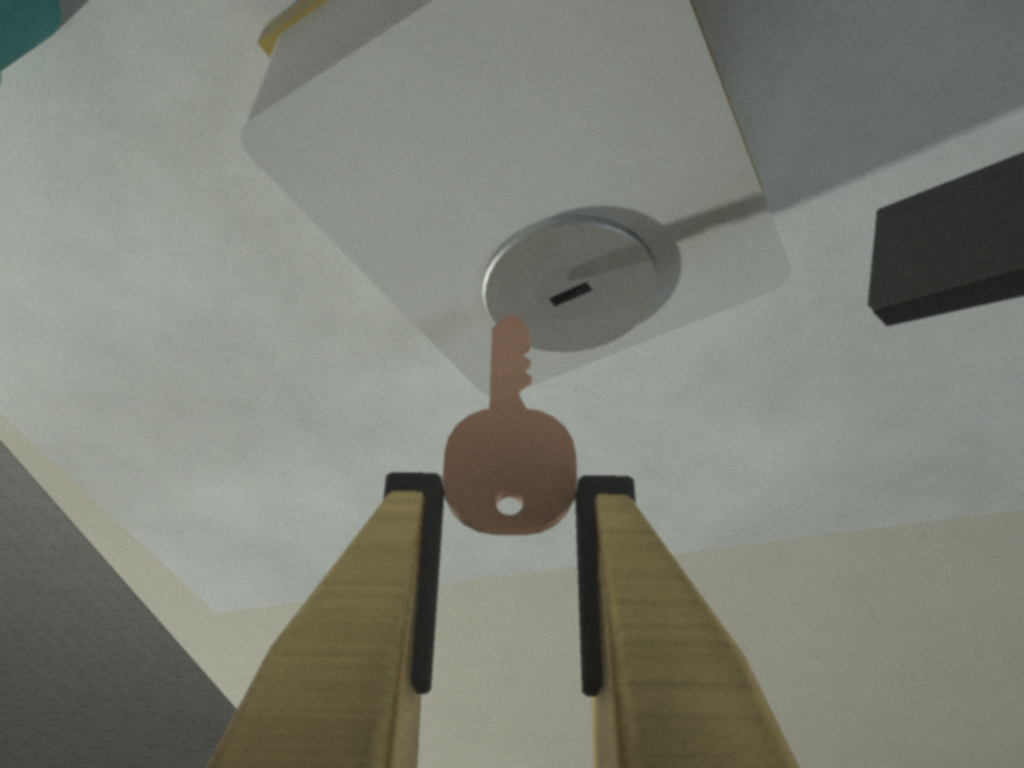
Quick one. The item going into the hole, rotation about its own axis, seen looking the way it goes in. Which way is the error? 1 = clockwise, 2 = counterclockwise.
1
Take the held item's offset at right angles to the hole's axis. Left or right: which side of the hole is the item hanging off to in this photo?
left
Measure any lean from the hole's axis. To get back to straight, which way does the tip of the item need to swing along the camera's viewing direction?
Away from the camera
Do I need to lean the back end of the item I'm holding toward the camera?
Yes.
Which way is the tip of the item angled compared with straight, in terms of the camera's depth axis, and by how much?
Toward the camera, 7.3°
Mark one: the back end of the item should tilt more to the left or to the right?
right
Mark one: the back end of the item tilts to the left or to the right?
left
